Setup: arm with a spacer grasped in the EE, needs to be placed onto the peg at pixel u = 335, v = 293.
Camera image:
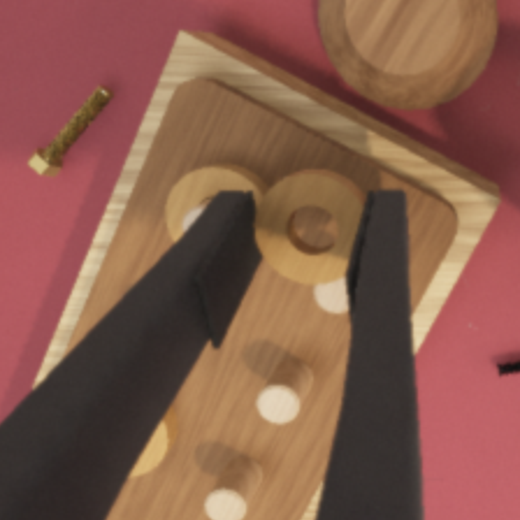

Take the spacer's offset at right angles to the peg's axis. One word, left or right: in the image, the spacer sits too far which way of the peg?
left
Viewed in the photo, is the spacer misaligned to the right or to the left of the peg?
Left
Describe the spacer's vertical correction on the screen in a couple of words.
Move it down
